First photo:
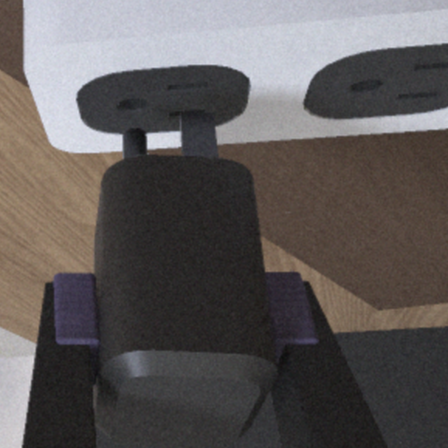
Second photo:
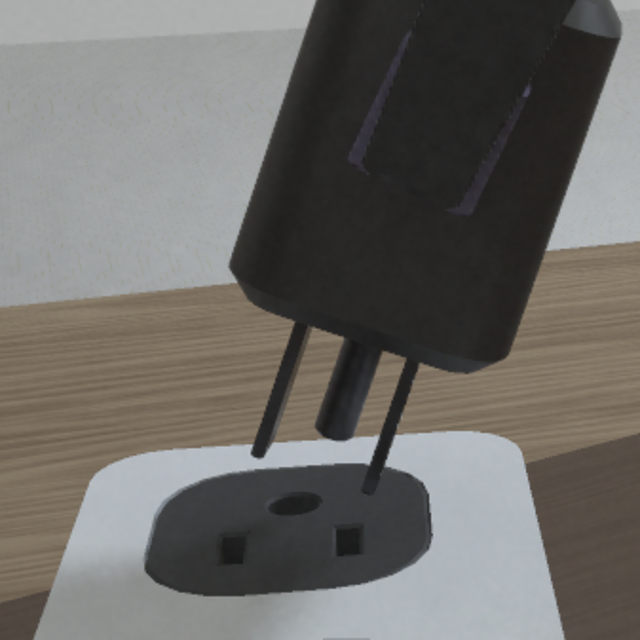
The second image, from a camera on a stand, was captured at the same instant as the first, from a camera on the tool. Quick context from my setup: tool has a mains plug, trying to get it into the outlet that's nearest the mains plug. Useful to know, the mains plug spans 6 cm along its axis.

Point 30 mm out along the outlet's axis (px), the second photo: [281, 273]
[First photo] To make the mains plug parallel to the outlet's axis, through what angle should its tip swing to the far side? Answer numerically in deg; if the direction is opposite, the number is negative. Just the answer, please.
-20
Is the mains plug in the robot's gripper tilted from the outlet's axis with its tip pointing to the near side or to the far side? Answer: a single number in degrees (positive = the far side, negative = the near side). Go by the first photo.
20
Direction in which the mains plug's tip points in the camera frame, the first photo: [0.06, -0.83, 0.55]
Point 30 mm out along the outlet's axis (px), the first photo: [168, 245]
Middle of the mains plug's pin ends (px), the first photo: [164, 135]
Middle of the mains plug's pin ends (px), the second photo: [324, 451]
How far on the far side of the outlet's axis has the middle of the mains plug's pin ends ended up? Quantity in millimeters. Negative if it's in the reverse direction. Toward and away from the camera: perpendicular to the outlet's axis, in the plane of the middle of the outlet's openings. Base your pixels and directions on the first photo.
-4
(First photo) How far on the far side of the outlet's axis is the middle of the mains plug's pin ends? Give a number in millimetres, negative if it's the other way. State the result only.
-4
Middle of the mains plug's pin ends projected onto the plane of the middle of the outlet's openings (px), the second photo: [326, 522]
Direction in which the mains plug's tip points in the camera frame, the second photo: [-0.34, 0.93, 0.12]
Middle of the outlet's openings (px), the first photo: [162, 103]
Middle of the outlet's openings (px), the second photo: [291, 524]
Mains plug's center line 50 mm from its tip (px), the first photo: [177, 360]
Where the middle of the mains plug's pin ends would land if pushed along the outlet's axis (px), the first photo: [162, 94]
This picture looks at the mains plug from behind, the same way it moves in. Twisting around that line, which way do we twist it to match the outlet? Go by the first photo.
Counterclockwise.
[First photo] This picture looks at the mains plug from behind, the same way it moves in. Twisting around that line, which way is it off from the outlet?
Clockwise.
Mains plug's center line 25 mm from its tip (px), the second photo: [393, 249]
